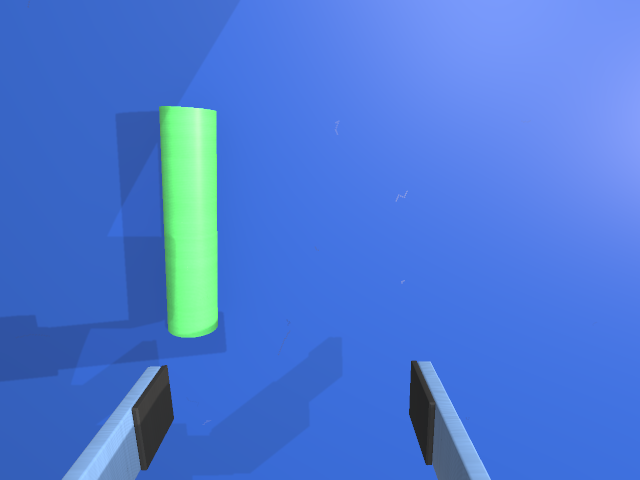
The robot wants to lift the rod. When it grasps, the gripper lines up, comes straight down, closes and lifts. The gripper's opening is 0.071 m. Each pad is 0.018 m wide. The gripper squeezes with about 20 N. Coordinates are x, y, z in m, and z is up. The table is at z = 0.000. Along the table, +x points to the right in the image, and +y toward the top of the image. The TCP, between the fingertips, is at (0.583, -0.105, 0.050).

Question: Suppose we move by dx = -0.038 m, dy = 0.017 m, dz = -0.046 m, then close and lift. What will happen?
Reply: It's held firmly, and lifts cleanly.

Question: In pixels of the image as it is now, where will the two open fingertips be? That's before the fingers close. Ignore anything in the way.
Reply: (114, 285) and (291, 282)

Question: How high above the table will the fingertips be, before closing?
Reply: 0.005 m
